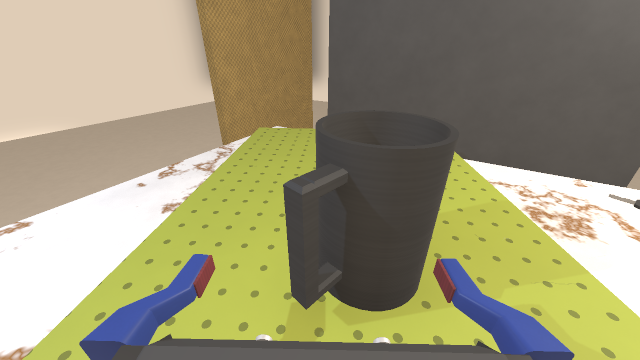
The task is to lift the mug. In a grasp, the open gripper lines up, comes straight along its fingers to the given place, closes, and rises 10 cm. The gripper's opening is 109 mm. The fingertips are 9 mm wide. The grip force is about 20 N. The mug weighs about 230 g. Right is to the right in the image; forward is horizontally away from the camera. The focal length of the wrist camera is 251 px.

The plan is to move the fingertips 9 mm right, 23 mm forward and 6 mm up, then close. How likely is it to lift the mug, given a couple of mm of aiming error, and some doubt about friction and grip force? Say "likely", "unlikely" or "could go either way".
likely
